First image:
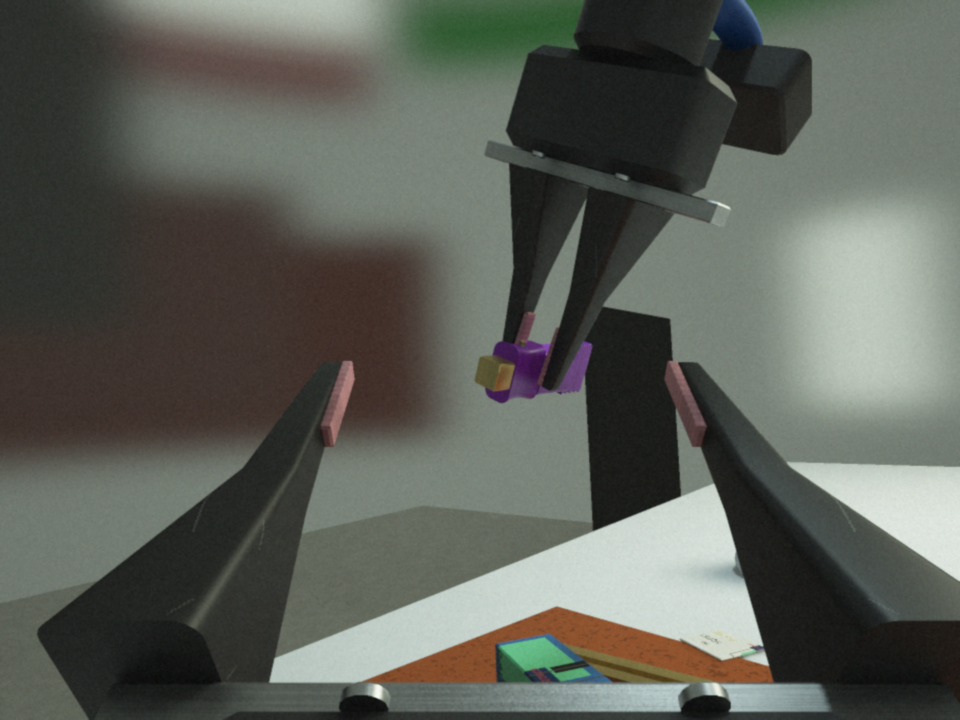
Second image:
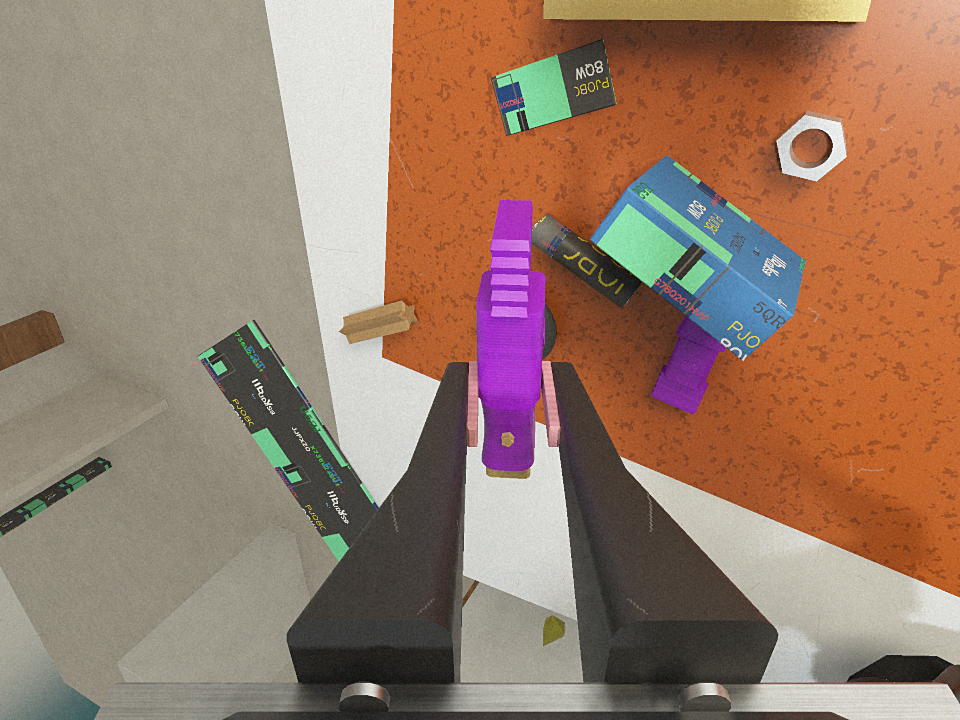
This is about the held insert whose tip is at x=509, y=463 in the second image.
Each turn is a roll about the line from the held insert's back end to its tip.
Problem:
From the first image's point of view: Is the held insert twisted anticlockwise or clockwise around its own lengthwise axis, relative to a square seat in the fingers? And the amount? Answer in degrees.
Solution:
Anticlockwise, 5°
